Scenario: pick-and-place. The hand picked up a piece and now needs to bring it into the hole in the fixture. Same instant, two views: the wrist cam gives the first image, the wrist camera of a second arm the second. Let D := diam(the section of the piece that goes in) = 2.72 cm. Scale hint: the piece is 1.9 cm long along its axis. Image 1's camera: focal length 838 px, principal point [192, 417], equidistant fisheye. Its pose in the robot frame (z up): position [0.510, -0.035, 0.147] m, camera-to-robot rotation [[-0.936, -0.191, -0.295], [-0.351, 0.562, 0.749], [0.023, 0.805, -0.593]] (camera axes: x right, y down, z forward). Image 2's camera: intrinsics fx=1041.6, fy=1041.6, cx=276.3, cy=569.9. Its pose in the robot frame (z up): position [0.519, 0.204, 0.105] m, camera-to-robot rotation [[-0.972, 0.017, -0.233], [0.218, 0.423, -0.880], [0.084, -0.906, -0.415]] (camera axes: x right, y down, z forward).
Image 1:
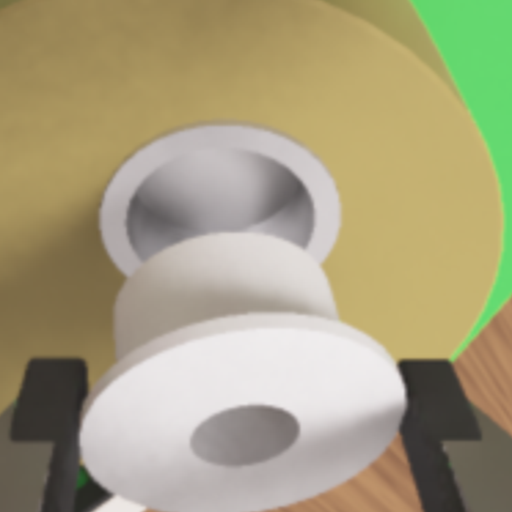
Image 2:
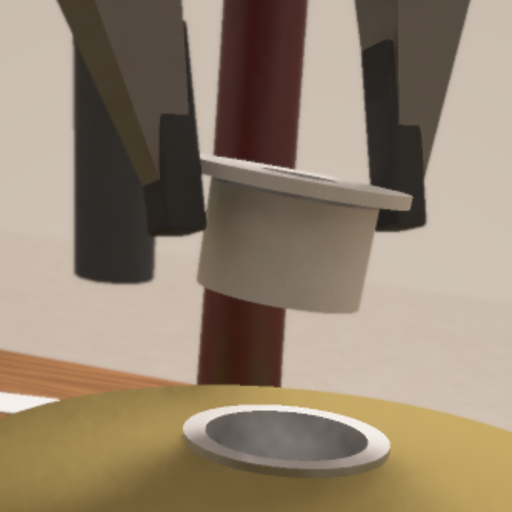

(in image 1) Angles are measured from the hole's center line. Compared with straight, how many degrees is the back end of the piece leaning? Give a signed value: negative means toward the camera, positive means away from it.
+2°
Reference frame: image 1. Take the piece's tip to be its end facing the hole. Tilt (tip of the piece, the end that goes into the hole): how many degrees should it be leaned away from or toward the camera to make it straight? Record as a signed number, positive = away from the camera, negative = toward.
2°
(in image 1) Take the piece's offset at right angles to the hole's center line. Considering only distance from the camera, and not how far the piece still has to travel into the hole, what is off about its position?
It is too close to the camera
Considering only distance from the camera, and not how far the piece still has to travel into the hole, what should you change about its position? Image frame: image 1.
Move it farther from the camera
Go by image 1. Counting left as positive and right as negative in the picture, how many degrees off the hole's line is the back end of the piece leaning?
-5°
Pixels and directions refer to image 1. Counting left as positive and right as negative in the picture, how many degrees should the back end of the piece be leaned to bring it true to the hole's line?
5°
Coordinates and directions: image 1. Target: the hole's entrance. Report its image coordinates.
[220, 224]
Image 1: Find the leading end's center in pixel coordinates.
[222, 312]
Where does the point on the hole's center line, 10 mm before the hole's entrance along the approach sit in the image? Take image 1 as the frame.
[224, 270]
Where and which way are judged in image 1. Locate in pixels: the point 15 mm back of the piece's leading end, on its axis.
[240, 409]
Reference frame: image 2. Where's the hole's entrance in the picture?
[286, 434]
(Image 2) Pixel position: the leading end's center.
[278, 294]
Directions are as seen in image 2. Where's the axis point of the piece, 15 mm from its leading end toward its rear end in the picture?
[294, 199]
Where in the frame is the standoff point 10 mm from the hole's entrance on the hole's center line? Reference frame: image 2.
[292, 376]
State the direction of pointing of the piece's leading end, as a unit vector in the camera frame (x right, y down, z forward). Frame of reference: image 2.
[-0.17, 0.91, 0.39]
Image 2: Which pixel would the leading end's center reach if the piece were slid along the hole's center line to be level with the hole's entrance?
[267, 426]
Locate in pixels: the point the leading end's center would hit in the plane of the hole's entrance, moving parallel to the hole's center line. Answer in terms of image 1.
[215, 199]
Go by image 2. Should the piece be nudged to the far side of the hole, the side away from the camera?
No
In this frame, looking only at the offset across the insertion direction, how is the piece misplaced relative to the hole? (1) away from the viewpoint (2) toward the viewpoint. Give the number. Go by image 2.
1
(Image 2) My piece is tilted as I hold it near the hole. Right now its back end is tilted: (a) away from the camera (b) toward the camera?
a
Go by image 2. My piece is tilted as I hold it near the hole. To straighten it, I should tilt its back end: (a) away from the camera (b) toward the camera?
b
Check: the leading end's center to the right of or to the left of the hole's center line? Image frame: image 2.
Left
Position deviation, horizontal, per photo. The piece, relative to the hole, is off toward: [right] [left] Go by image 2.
Left
